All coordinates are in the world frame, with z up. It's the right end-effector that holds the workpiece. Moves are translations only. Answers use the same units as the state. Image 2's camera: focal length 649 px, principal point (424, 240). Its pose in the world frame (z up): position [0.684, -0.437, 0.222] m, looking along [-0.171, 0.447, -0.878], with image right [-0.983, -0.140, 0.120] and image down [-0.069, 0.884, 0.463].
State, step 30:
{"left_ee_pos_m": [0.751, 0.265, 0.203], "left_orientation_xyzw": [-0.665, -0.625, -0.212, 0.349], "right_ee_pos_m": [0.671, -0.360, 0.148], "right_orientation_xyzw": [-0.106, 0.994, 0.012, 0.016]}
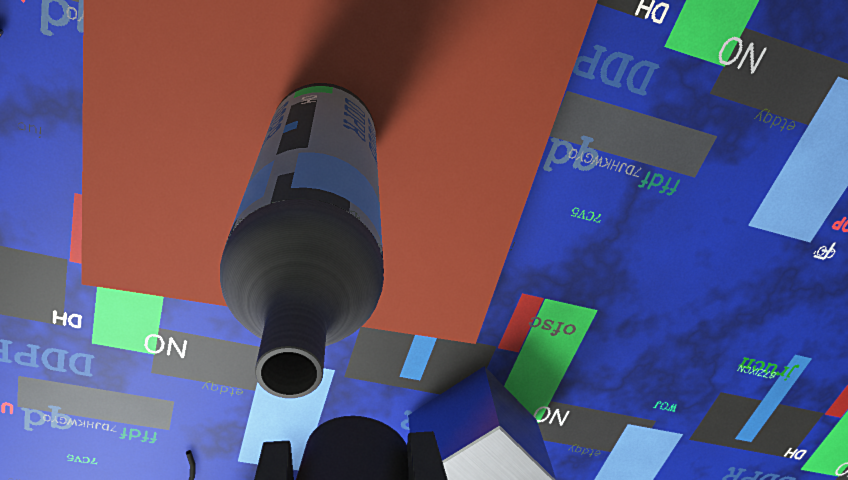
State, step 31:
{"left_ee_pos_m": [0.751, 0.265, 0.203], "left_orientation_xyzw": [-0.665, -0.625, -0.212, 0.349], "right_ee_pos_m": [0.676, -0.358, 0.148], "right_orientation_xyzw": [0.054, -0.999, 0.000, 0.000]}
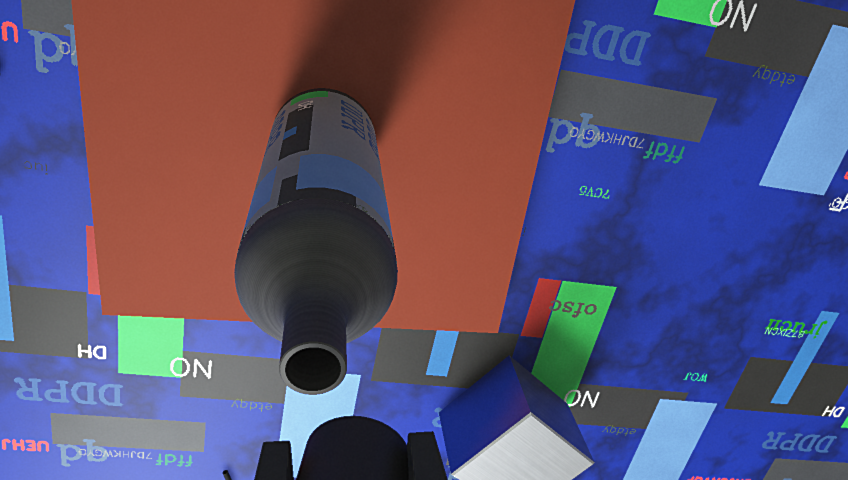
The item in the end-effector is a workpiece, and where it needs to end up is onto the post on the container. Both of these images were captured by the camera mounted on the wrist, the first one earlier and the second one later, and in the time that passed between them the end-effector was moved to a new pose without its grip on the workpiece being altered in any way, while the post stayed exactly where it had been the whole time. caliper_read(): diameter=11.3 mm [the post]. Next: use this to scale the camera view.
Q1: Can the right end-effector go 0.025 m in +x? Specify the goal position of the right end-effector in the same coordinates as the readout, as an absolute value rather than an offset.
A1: [0.701, -0.358, 0.148]
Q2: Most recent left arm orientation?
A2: [-0.665, -0.625, -0.212, 0.349]
